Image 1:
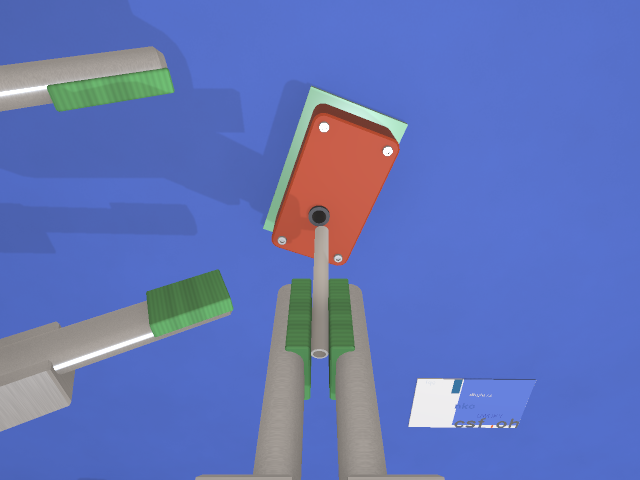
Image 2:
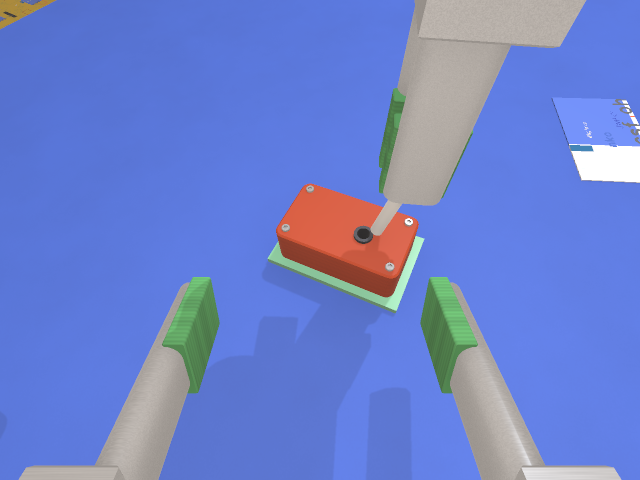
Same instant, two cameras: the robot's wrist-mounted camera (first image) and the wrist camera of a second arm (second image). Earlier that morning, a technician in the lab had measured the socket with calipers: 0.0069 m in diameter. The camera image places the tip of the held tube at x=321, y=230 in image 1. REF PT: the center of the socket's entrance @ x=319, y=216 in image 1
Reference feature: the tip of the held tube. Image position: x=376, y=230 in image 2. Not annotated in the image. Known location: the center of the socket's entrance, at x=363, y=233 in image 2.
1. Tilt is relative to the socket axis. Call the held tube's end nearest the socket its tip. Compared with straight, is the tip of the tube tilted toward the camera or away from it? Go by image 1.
The tip is tilted 15° toward the camera.
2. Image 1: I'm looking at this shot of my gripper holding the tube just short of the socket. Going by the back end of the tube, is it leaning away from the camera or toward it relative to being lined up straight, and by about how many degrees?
Away from the camera, 15°
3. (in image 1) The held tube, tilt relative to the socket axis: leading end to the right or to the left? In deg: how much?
Right, 1°
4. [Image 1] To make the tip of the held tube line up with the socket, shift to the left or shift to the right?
Left
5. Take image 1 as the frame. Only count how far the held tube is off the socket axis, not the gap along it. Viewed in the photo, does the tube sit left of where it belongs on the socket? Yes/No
No
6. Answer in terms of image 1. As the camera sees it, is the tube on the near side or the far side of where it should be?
the far side
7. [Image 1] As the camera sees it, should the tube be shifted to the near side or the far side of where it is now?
the near side
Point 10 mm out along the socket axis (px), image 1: x=319, y=226
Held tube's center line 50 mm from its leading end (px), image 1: x=320, y=317
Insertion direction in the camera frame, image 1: [0.00, -0.49, 0.87]
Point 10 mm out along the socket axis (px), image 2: x=364, y=222
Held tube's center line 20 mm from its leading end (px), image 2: x=390, y=208
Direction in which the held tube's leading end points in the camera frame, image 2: [-0.21, 0.50, 0.84]
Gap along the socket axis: 0.002 m
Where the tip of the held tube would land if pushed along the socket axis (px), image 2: x=376, y=232
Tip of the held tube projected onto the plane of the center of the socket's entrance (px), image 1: x=321, y=229
